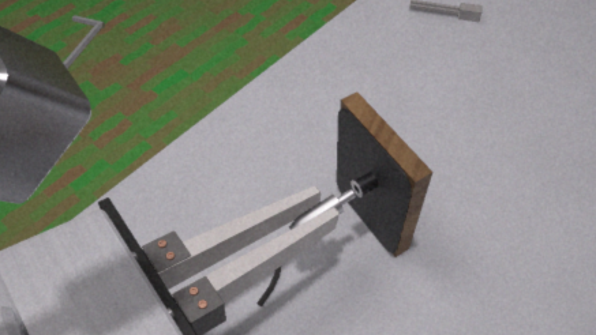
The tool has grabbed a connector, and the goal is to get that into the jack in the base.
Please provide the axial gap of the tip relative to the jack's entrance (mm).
3 mm
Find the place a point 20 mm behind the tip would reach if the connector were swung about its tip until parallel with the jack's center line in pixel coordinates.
(324, 208)
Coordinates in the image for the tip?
(353, 192)
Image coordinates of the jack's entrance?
(356, 188)
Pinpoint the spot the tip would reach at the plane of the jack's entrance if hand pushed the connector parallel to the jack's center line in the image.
(358, 190)
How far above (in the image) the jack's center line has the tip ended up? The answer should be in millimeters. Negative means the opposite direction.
-1
